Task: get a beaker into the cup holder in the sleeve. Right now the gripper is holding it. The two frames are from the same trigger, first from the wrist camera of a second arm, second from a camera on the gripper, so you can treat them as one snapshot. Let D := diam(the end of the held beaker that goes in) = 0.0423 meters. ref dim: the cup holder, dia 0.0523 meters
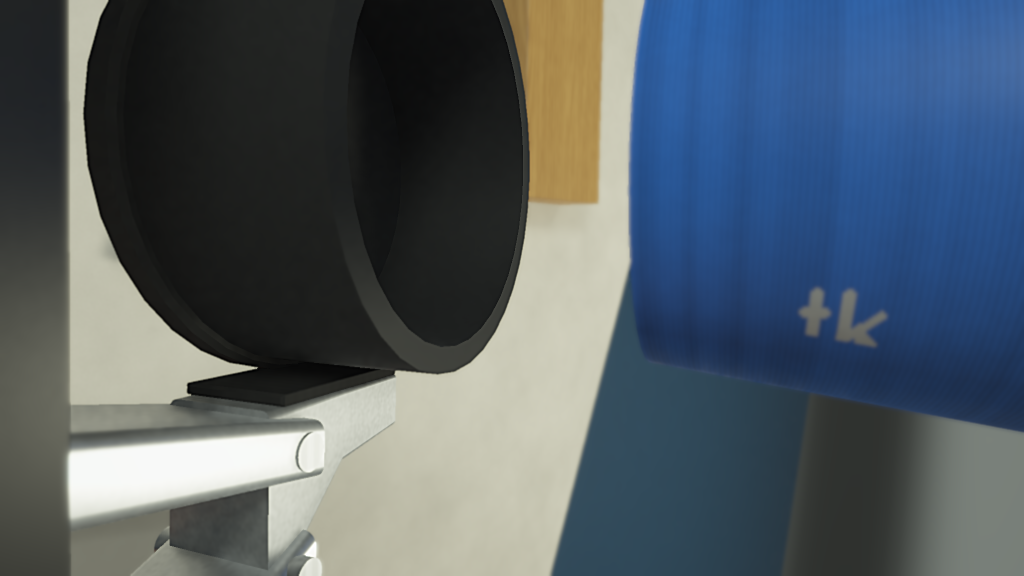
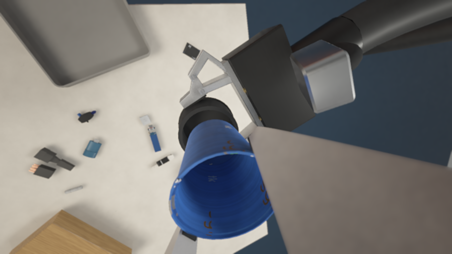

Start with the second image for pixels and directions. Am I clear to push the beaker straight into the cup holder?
Not yet. Move the beaker 5.5 mm farther from the camera. Then guide it straight in.
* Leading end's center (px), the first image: (660, 177)
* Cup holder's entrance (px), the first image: (459, 154)
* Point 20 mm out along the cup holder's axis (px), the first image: (605, 149)
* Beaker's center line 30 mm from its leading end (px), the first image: (970, 171)
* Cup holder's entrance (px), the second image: (209, 135)
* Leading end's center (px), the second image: (214, 143)
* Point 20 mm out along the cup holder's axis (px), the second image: (211, 145)
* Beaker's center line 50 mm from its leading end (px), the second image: (224, 186)
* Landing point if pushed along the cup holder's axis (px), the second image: (210, 130)
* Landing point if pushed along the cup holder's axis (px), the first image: (445, 181)
